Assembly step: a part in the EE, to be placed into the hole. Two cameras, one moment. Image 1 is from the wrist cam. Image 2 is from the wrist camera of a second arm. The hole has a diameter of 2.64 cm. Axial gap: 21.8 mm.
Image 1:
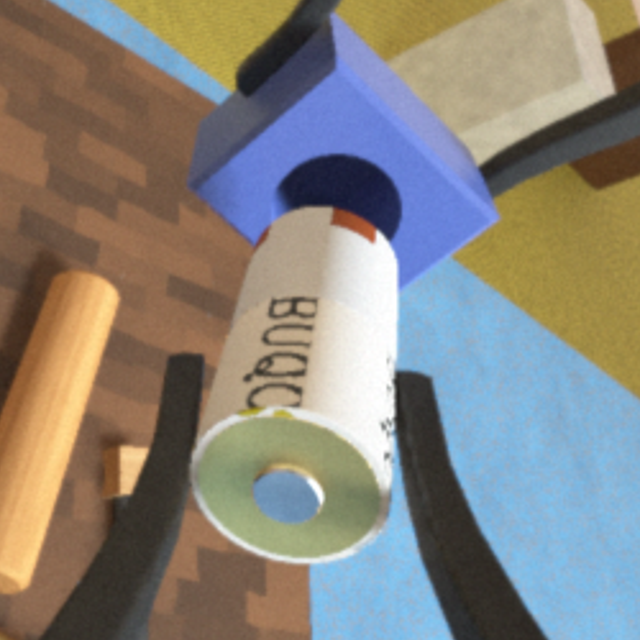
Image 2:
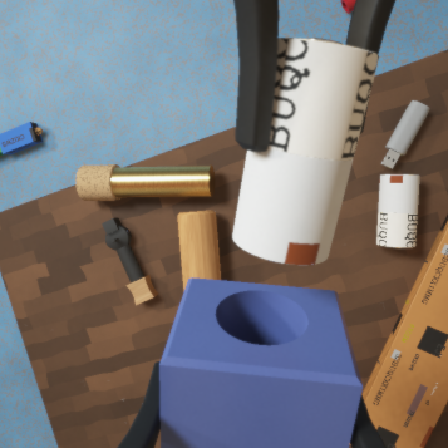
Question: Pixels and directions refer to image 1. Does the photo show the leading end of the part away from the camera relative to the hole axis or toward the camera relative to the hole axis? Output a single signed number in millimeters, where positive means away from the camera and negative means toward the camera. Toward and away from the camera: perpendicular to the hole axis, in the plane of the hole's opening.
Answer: -1.3

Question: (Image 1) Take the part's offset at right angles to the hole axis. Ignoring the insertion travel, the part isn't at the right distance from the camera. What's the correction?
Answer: Move it farther from the camera.

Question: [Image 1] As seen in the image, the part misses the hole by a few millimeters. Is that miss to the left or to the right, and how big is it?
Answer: To the left, 3.4 mm

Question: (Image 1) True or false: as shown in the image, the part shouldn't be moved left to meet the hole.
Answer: True

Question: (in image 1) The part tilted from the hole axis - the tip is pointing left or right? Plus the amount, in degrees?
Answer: Right, 8°

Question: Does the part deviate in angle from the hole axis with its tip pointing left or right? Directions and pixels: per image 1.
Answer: Right
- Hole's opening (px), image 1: (336, 211)
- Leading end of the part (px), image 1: (323, 269)
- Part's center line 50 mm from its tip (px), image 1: (287, 490)
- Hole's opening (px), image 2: (261, 315)
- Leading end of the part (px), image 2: (279, 245)
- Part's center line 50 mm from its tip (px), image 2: (322, 46)
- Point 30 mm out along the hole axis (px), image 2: (271, 218)
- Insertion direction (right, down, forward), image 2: [-0.05, 0.91, 0.40]
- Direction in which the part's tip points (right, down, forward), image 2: [-0.15, 0.93, 0.32]
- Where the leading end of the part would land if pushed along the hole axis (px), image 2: (272, 312)
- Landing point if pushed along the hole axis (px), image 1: (318, 207)

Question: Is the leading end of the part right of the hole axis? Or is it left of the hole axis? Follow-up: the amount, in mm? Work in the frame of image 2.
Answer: Right, 3.0 mm

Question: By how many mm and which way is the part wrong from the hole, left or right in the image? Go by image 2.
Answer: 3.0 mm right

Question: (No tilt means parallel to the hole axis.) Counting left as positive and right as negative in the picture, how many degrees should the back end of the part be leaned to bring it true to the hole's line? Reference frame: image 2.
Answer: 5°
